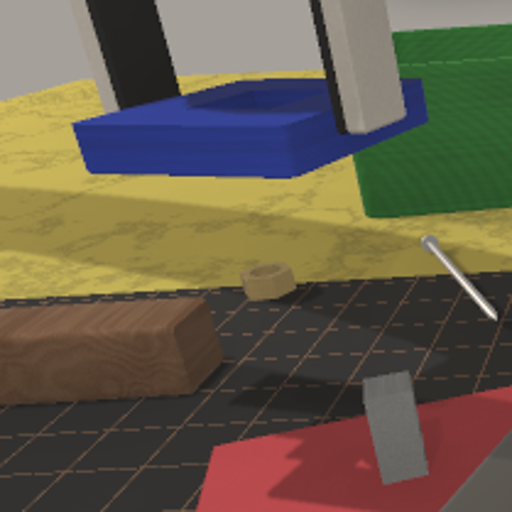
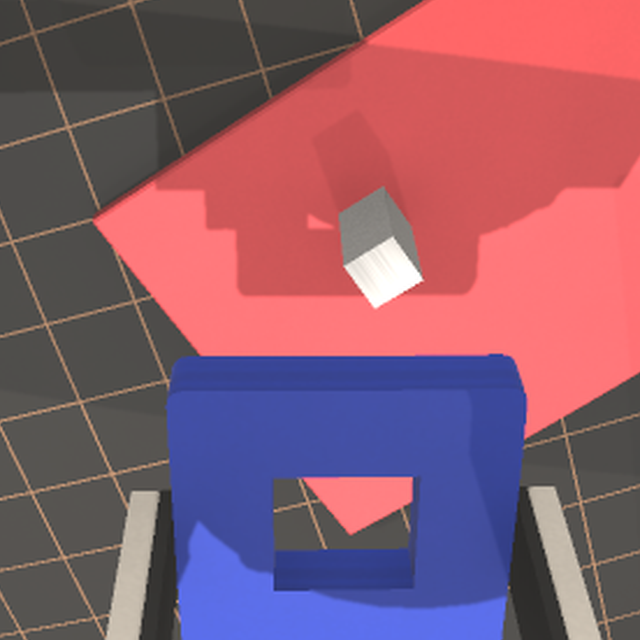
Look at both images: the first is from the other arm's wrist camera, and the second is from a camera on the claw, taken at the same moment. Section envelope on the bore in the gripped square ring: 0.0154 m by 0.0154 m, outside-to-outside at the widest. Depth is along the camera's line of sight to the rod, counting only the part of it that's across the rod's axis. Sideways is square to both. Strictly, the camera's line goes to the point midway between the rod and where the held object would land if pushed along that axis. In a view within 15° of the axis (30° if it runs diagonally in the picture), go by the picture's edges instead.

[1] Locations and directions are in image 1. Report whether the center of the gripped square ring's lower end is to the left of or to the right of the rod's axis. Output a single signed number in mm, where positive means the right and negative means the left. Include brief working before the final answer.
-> Leading end at (271, 145), rod at (386, 384)
Gap along the axis ≈ 45.7 mm
Pushed straight on, it lands at (333, 394)
Its miss has a component of 54.0 px to the left
Scale that way ≈ 5.91 px/mm
Offset = 54.0 / 5.91 = 9.1 mm
So: -9.1

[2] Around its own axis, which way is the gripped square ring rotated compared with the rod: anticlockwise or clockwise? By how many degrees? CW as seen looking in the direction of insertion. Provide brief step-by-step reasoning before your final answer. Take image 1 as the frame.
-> Across its leading end, its midline runs from (177, 143) to (371, 146)
Matched to the rod, that would run from (143, 160) to (391, 131)
So it's rolled about 34° clockwise
So: 34° clockwise

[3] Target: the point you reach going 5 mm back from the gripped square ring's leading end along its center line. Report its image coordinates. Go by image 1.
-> (263, 113)

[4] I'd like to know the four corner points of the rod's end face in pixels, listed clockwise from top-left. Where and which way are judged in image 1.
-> (363, 379), (408, 370), (411, 390), (363, 399)

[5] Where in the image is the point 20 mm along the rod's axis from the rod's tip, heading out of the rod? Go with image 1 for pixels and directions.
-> (364, 284)

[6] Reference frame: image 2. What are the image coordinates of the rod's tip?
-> (383, 273)

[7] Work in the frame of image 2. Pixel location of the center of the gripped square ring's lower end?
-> (342, 496)

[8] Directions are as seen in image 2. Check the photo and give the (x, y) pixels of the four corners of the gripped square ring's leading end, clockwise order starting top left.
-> (171, 354), (517, 352), (491, 613), (187, 617)

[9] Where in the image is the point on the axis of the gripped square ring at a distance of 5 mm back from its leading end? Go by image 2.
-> (344, 523)

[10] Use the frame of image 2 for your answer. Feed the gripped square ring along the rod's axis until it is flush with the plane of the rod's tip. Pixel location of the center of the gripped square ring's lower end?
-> (328, 304)
